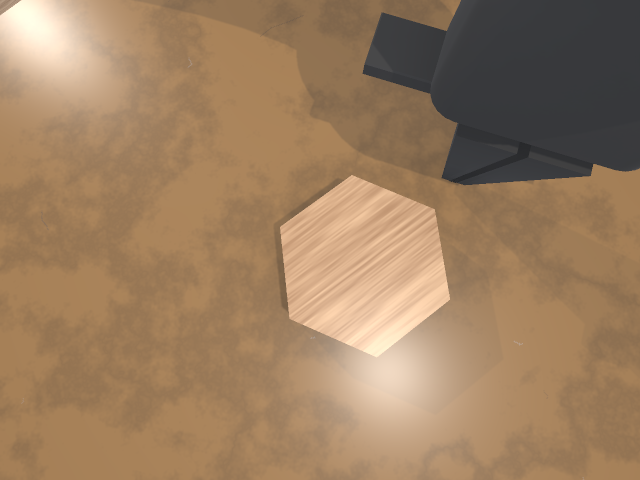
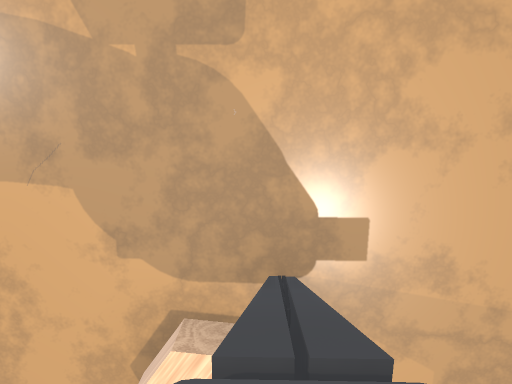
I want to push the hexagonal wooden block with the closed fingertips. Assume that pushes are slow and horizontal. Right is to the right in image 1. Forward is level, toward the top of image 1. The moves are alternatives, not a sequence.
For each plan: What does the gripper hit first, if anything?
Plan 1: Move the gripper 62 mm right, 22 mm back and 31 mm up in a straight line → Nothing
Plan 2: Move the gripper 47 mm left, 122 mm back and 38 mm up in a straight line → The hexagonal wooden block
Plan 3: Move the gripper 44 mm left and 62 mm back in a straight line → The hexagonal wooden block
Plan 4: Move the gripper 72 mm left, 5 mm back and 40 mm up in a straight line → Nothing
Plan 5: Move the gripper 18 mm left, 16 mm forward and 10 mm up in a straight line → Nothing
